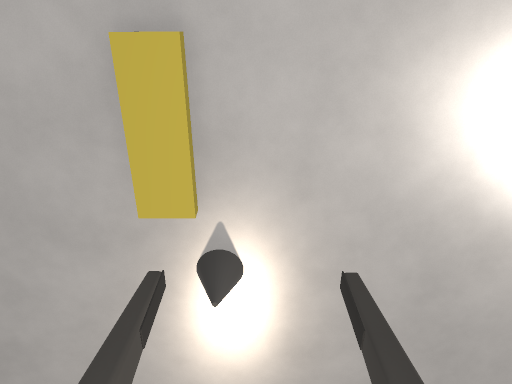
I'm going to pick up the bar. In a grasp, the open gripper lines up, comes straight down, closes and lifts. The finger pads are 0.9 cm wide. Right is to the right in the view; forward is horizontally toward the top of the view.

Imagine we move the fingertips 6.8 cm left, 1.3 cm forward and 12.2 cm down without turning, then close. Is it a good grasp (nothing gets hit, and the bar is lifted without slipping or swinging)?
Yes

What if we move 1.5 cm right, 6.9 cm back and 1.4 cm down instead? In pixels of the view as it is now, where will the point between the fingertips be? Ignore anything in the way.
[279, 362]

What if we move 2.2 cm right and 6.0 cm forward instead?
[311, 149]

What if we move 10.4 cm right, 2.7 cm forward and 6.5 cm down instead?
[430, 170]

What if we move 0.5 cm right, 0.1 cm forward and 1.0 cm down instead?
[263, 263]

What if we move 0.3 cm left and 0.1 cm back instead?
[245, 281]

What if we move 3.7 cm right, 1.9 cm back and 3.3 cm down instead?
[319, 269]

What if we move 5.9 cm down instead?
[253, 216]
